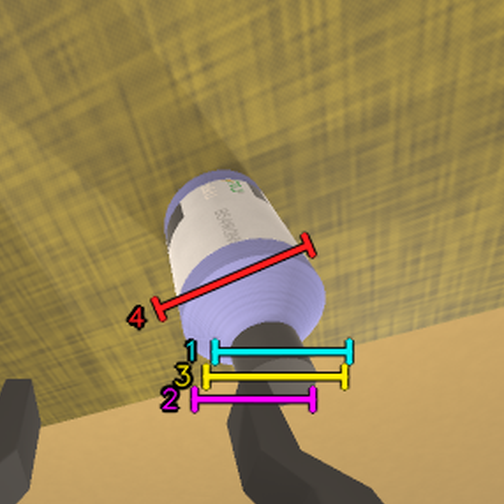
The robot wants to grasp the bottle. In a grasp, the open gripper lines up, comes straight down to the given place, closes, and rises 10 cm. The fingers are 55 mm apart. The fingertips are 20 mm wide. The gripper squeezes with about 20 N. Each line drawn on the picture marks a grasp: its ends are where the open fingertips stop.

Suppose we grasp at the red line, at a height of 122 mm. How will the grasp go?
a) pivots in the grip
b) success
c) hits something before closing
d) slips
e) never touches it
e
